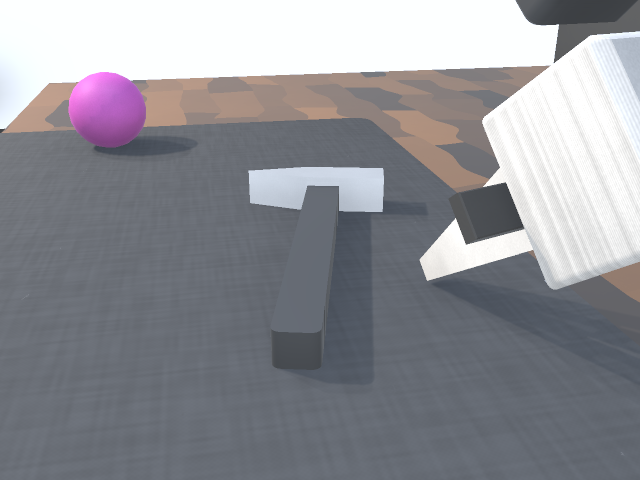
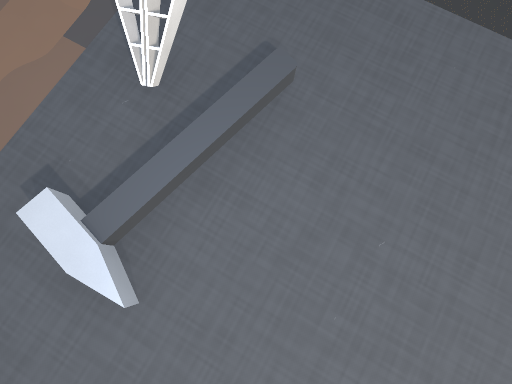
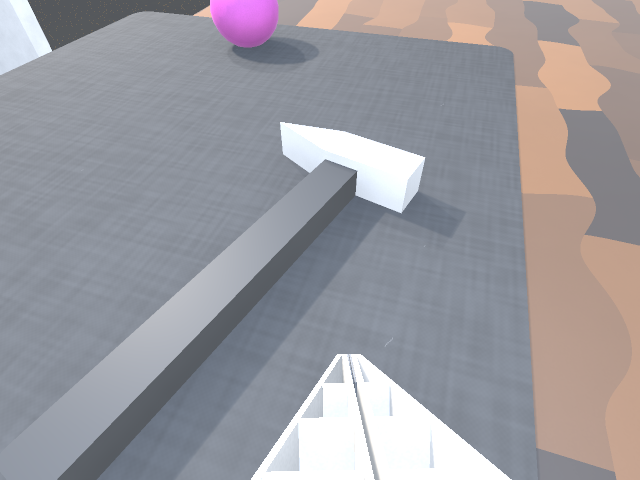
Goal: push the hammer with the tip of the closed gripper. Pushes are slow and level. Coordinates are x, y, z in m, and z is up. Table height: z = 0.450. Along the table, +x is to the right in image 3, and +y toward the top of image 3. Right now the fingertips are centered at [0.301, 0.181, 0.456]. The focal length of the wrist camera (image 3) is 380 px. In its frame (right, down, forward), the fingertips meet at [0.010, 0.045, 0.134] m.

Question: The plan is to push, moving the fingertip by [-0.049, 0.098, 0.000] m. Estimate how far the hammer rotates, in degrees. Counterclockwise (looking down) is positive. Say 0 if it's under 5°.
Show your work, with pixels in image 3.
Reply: The push goes from [348, 368] to [247, 193].
In image 3, it goes mostly up.
The center of mass is at [344, 175]. Projected to the push's height, it's at [344, 183].
The push's line passes left of the center of mass.
Pushing up, left of the center of mass, turns it clockwise.
Answer: -45

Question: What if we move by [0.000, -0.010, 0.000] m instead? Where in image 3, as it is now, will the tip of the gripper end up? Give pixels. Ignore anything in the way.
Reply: [350, 398]
